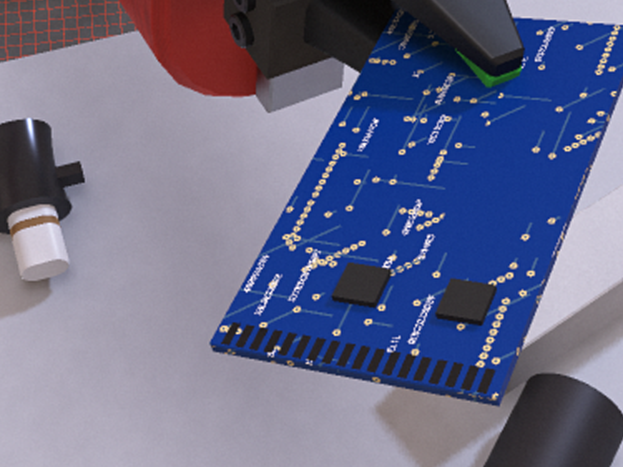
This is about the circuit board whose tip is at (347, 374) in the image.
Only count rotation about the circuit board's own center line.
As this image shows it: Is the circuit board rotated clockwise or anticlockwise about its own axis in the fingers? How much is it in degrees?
18.2° anticlockwise
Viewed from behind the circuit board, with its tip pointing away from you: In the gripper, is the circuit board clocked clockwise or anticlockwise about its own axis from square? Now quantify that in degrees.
18.2° clockwise
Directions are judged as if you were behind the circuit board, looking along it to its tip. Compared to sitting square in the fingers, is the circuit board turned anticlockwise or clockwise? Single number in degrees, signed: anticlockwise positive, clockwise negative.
-18.2
